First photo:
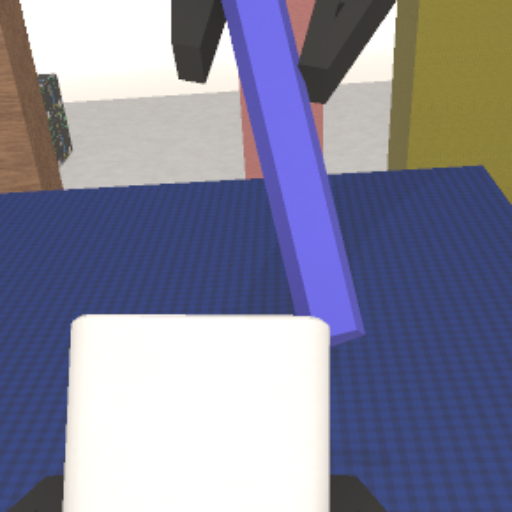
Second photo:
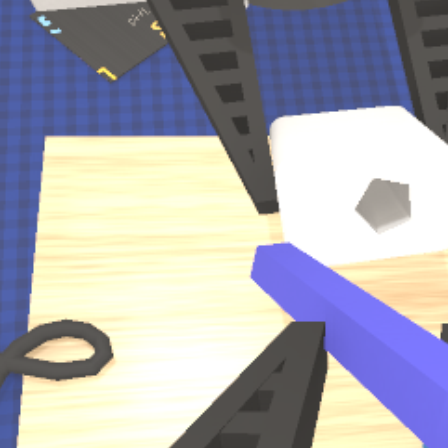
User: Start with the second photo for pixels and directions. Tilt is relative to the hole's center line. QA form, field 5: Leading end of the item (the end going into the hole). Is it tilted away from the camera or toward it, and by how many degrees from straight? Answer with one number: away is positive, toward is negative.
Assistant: 3.7°
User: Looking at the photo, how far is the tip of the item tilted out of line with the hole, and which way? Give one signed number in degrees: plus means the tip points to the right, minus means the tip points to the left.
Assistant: -14.9°
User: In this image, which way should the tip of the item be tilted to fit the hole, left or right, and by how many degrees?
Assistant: Right, 14.9 degrees
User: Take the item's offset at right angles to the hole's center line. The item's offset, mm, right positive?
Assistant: -21 mm
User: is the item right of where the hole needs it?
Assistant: no
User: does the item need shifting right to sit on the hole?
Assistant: yes
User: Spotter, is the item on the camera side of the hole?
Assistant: No
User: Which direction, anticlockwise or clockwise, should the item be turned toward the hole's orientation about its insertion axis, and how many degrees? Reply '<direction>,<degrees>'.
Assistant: clockwise,13.9
